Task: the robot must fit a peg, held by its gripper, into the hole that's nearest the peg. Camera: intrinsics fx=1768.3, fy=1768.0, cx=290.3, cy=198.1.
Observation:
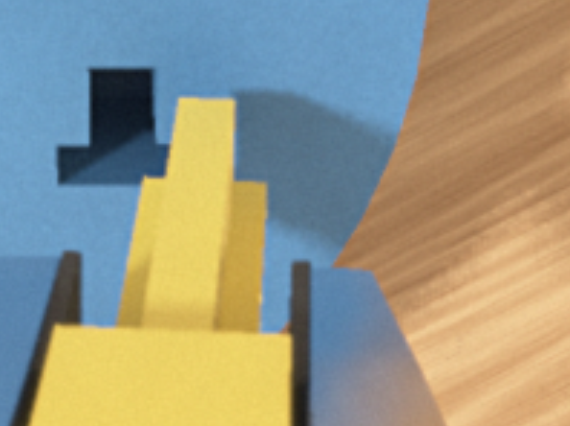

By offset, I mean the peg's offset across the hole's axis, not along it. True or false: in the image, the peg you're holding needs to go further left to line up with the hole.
True
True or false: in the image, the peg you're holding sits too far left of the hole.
False
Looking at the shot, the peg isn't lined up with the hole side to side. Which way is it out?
Right
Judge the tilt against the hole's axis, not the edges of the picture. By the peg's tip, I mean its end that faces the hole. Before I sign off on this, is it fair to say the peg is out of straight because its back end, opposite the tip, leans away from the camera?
No
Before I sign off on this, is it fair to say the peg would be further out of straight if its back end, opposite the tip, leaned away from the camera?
No
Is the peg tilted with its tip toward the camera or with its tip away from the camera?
It's tilted 4.0° with its tip away from the camera.
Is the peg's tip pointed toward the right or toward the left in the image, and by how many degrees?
Toward the right, 6.1°
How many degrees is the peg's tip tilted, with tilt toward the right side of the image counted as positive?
6.1°
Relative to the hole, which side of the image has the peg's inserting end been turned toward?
Right
